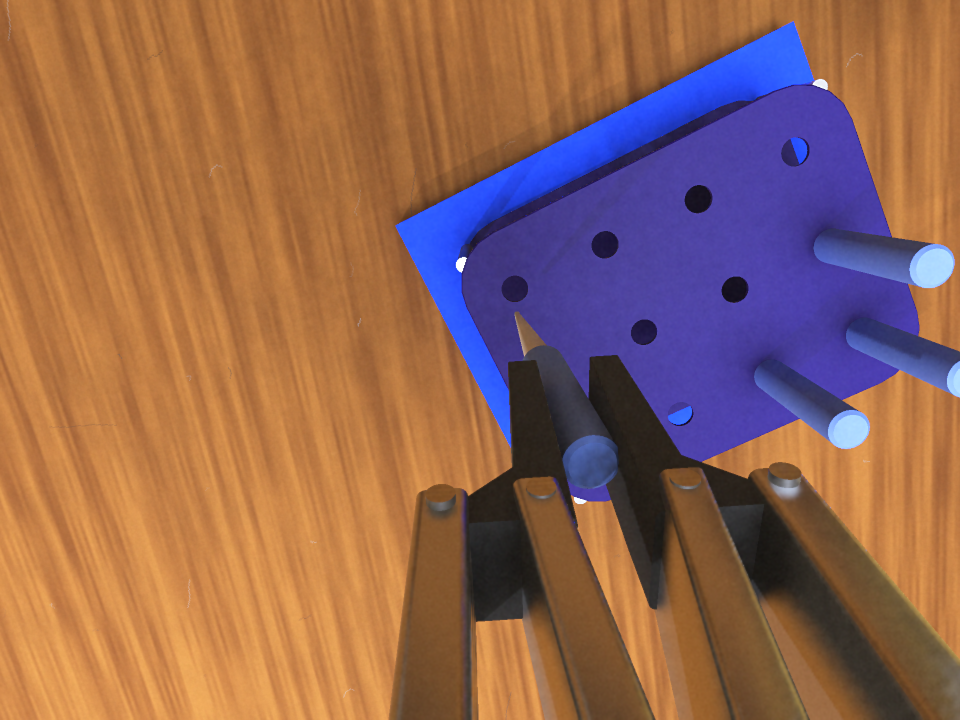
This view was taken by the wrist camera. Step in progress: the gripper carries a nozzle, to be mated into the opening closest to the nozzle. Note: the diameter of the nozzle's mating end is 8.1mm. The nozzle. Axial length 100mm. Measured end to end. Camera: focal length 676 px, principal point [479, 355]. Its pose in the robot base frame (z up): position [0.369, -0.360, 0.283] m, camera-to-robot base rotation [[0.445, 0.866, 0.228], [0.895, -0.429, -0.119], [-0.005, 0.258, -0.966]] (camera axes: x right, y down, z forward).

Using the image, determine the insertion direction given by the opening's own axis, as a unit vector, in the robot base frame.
[0.00, 0.00, -1.00]
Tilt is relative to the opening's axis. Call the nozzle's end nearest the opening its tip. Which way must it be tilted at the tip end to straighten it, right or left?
right
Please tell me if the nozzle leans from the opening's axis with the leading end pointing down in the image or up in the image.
up
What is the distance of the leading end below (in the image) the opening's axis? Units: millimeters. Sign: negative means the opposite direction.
7
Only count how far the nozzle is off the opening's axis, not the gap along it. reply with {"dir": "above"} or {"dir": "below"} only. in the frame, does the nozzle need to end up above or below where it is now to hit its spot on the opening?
{"dir": "above"}
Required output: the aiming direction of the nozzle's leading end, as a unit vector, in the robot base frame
[-0.11, -0.05, -0.99]
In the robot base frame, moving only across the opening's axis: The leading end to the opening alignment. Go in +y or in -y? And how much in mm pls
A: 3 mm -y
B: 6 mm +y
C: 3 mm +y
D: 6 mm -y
C
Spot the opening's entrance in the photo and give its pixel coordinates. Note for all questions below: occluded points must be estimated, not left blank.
[514, 288]
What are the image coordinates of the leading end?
[516, 313]
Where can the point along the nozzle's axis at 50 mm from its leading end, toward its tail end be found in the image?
[544, 368]
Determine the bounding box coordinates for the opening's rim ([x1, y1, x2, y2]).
[501, 275, 528, 302]
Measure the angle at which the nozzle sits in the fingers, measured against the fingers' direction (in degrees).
6.6°
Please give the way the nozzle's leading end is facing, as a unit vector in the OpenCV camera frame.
[-0.09, -0.33, 0.94]
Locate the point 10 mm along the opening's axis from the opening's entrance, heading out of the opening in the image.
[516, 294]
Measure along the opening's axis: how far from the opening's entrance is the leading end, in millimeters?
Unclear from nearly end-on: about 0 to 23 mm. A look from the side would settle it.
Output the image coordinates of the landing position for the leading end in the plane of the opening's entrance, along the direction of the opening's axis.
[515, 308]
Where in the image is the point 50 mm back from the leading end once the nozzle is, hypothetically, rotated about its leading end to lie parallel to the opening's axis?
[526, 353]
